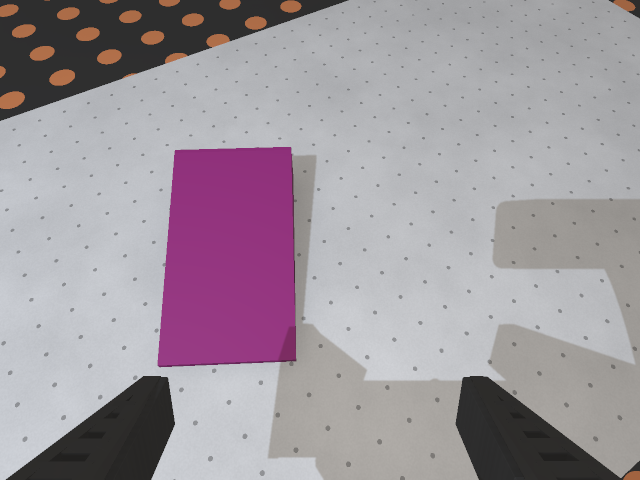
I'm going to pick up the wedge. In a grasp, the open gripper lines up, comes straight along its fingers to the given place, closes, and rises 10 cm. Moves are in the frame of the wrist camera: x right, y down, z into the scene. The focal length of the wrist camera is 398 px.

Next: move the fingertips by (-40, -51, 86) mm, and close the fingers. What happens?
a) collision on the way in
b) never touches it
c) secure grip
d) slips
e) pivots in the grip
c

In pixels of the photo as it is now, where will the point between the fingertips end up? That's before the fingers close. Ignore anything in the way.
(232, 220)
